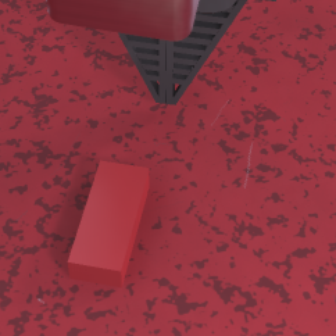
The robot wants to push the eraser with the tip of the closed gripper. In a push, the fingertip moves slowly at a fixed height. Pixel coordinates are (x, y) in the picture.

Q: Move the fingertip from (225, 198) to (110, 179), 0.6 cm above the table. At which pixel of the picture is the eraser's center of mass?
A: (110, 222)

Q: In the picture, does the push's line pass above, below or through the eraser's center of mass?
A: Above it

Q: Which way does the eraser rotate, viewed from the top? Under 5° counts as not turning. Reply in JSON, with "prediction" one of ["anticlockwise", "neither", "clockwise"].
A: {"prediction": "anticlockwise"}
